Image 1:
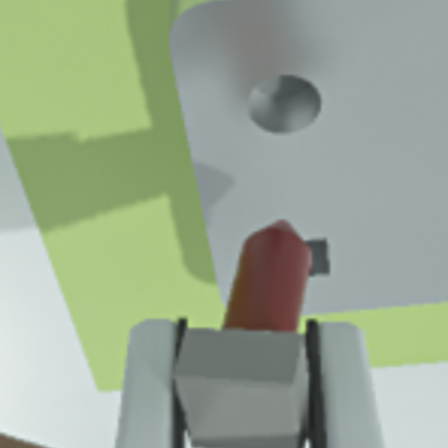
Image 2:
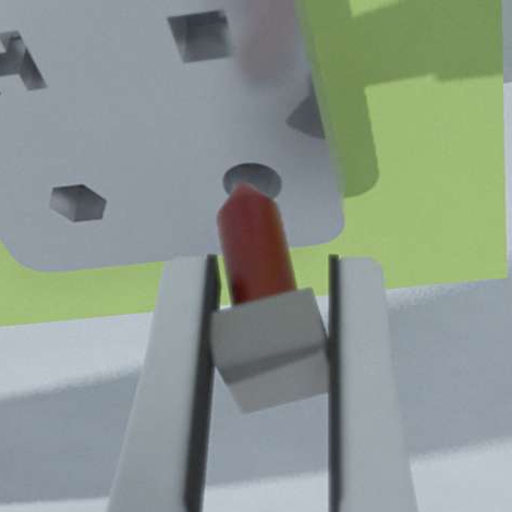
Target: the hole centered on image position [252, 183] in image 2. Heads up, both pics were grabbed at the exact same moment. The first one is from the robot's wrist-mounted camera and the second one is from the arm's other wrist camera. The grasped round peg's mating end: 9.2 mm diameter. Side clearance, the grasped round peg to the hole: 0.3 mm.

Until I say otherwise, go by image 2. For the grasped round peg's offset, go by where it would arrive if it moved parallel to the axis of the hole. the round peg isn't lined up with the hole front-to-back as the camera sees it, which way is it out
forward, toward the camera
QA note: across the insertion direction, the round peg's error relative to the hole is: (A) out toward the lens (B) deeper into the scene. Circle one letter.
A
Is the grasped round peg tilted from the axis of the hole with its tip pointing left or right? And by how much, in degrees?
Left, 11 degrees
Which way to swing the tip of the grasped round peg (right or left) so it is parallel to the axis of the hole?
Right
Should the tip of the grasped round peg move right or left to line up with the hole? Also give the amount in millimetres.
Right, 1.4 mm
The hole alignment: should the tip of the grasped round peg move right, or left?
Right
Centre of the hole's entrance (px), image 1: (284, 105)
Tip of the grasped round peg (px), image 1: (283, 225)
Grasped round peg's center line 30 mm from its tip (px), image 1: (243, 403)
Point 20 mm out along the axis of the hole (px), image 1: (291, 211)
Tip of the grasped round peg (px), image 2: (242, 188)
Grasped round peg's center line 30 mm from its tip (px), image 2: (277, 362)
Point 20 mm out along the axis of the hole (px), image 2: (246, 283)
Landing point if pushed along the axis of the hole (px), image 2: (246, 133)
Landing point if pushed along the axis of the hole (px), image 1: (279, 169)
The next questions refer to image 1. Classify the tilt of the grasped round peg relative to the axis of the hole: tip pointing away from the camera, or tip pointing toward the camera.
Away
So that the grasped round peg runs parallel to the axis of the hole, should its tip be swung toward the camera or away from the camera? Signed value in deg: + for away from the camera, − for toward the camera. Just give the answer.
-2
